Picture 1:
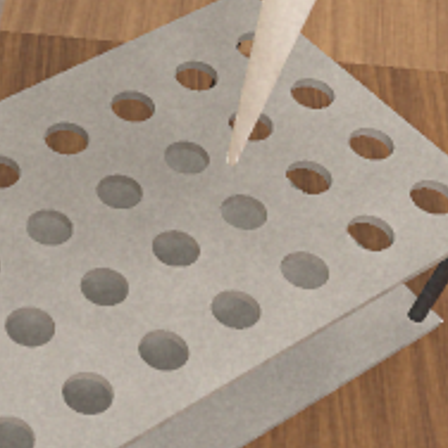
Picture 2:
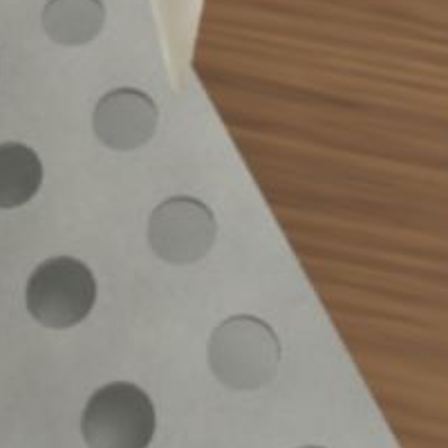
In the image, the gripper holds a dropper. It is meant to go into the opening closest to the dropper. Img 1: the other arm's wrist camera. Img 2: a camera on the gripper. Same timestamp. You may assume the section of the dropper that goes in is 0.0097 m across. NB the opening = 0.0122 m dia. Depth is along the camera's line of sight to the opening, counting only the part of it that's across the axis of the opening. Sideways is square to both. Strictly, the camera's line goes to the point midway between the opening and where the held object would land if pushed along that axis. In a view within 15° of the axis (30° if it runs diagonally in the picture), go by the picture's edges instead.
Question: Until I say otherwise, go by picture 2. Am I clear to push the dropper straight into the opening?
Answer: Yes. It's lined up and straight, so push it straight in.
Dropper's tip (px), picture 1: [231, 162]
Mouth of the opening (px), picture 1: [163, 350]
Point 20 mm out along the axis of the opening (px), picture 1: [181, 299]
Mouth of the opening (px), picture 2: [181, 230]
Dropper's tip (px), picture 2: [179, 85]
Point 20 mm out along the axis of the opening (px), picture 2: [181, 193]
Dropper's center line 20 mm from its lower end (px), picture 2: [177, 21]
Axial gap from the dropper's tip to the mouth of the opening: 63.3 mm
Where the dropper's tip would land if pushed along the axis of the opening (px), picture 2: [180, 227]
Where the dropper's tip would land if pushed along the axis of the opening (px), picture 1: [165, 349]
